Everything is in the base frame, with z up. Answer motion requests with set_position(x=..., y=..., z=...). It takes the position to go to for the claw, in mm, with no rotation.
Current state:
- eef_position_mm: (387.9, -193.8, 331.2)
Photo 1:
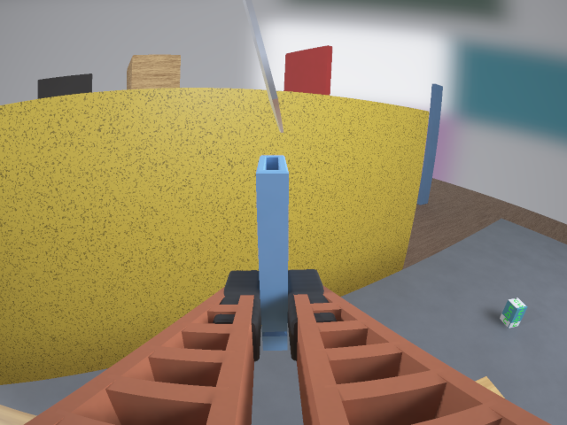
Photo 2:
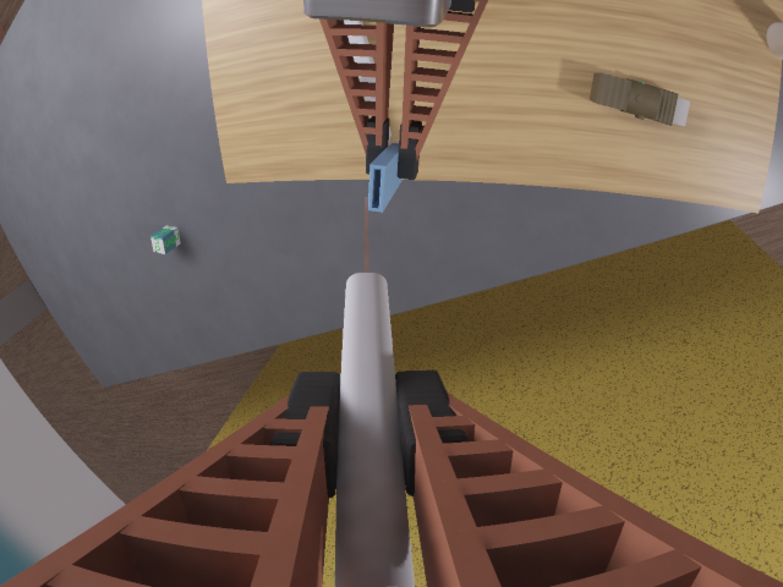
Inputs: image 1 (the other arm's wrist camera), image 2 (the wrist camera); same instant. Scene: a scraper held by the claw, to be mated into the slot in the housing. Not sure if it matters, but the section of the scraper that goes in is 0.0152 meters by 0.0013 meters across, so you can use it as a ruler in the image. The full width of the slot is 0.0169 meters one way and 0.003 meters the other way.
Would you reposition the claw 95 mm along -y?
set_position(x=387.9, y=-288.8, z=331.2)
